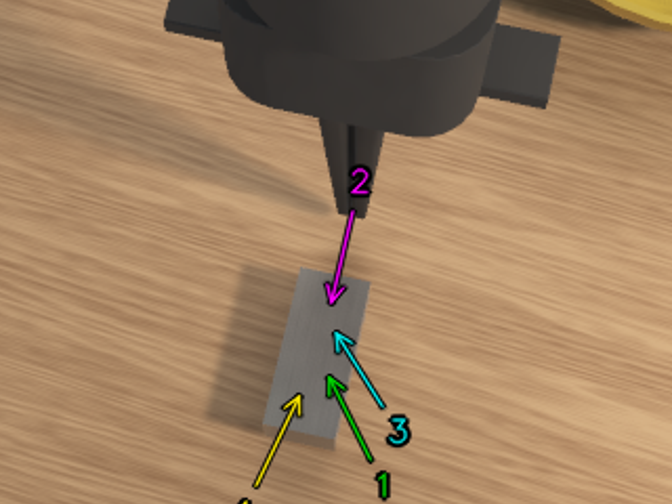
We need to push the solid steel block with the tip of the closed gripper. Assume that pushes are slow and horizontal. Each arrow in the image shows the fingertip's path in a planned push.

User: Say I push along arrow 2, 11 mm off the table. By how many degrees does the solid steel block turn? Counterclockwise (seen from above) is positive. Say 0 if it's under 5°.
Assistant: 0
